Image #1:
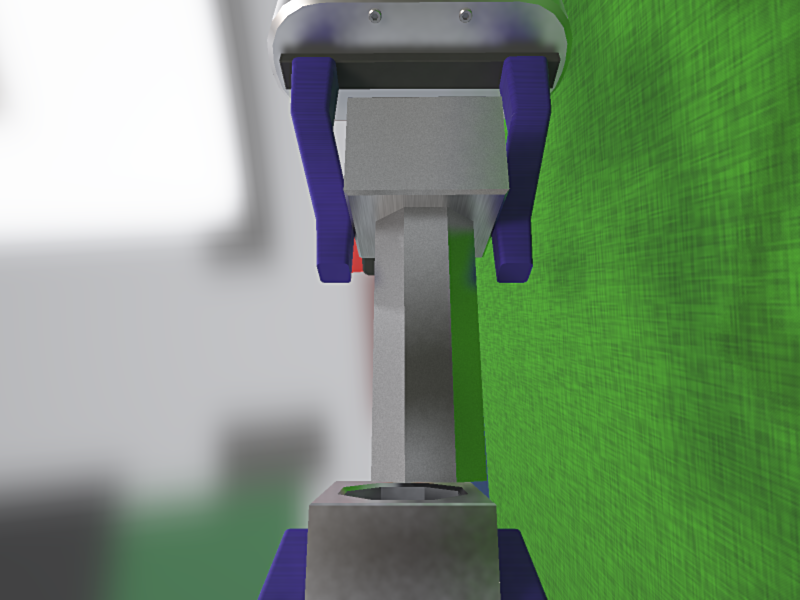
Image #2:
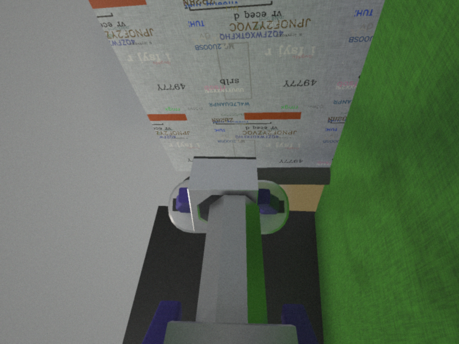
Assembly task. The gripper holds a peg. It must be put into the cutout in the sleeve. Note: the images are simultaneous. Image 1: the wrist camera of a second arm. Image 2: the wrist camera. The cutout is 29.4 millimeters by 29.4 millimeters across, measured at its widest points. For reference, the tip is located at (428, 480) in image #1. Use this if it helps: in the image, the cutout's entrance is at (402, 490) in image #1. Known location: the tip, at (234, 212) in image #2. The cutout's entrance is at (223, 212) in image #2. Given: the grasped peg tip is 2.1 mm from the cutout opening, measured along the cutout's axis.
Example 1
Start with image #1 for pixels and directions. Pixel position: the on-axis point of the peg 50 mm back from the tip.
(424, 297)

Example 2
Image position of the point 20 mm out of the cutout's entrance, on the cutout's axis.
(402, 409)

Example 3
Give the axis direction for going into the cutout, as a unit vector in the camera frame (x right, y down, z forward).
[0.00, 0.97, -0.24]

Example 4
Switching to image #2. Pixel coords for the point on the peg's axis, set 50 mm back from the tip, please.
(232, 293)

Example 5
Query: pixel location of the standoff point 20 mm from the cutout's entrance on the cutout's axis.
(221, 240)

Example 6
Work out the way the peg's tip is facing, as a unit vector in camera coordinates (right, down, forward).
[0.03, -0.62, 0.78]

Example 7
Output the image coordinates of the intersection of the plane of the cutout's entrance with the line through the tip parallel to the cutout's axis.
(234, 210)

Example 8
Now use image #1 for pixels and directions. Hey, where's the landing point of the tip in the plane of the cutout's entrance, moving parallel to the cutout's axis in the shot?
(428, 488)

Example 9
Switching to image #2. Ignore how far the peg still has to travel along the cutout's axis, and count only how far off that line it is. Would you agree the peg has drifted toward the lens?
Yes

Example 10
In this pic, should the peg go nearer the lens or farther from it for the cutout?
Farther

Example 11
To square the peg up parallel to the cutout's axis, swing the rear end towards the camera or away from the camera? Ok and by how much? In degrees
away, 4 deg
